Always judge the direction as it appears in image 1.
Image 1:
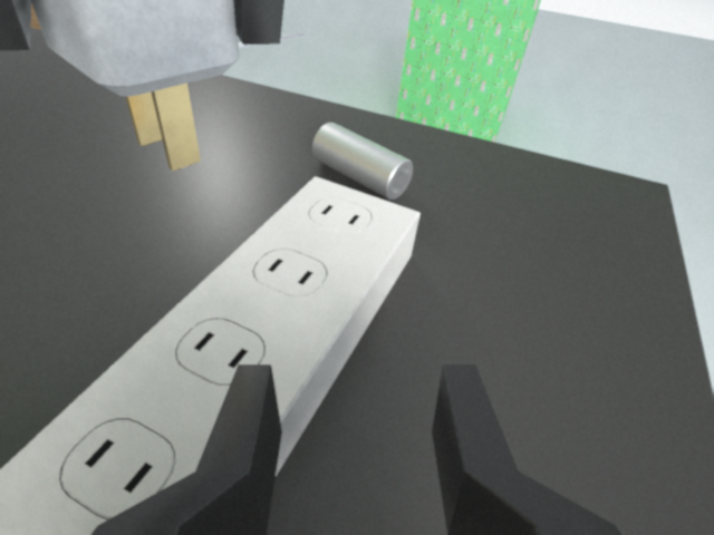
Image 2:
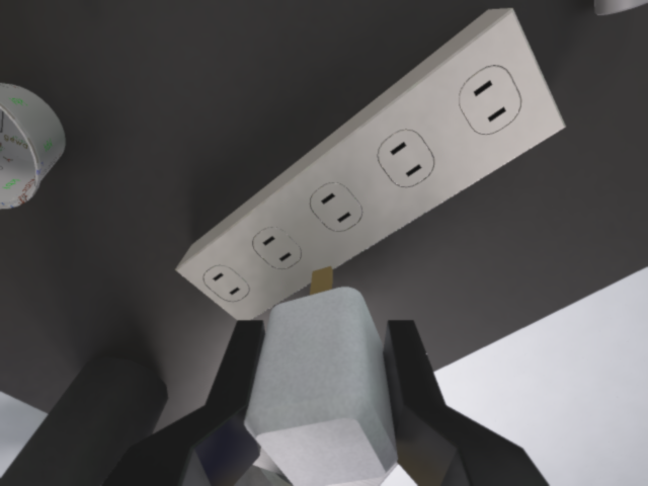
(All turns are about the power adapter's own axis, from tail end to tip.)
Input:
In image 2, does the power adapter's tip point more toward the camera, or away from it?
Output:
Away

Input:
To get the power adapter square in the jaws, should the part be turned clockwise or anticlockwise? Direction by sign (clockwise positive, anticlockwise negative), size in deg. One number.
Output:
+20.7
